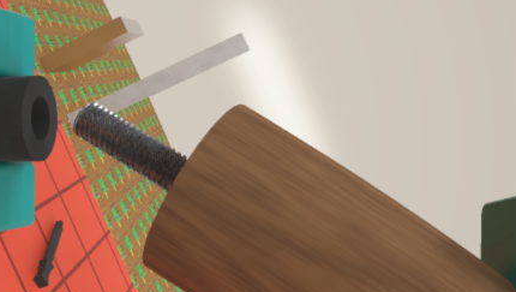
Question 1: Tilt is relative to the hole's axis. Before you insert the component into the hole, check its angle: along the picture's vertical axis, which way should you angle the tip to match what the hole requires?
Down

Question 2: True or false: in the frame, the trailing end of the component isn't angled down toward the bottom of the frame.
False

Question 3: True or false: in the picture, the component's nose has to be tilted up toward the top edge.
False

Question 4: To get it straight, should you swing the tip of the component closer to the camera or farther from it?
closer
